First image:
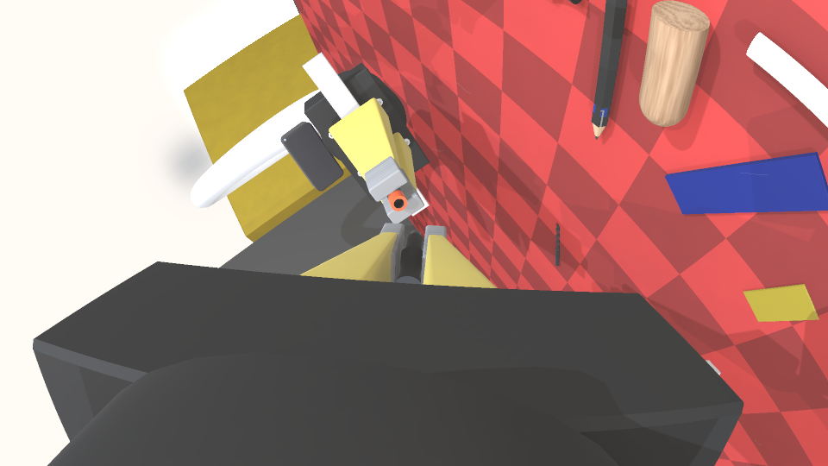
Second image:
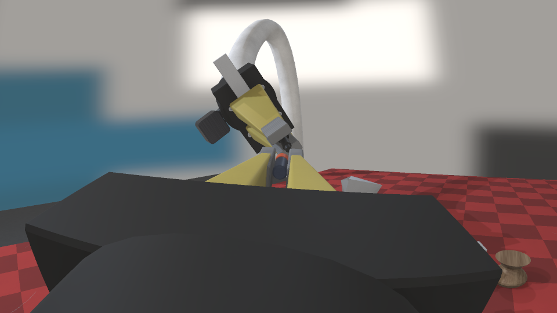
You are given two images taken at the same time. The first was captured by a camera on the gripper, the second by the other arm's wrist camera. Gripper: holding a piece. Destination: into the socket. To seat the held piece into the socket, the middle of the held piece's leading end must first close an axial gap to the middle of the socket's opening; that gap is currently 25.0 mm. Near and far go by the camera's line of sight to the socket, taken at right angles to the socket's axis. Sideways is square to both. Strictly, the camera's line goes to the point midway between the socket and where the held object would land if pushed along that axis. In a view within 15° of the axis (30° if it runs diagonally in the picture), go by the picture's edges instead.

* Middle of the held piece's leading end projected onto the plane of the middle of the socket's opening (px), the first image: [403, 207]
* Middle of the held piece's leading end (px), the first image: [415, 234]
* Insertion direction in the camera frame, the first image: [-0.23, -0.49, 0.84]
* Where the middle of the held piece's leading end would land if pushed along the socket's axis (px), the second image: [287, 160]
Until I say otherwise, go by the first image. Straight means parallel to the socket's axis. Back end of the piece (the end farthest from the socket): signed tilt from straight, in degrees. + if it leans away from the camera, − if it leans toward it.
-13°
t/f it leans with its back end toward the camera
true
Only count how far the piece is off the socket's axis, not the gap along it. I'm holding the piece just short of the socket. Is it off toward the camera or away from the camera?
It's off away from the camera.
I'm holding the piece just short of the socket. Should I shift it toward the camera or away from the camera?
I should shift it toward the camera.
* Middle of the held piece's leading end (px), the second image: [288, 149]
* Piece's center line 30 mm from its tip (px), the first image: [410, 269]
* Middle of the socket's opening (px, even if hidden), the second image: [282, 159]
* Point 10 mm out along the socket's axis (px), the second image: [283, 154]
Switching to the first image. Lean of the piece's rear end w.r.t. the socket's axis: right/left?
Left
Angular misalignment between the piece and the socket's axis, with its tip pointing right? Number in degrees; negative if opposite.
13
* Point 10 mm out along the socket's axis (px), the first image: [403, 213]
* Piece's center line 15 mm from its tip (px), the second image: [284, 140]
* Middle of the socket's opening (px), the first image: [399, 203]
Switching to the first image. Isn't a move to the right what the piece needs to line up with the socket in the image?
No
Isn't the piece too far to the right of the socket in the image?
Yes
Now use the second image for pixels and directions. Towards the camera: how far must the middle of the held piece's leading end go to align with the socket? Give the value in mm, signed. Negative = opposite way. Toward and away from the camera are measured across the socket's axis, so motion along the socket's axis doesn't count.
0.2
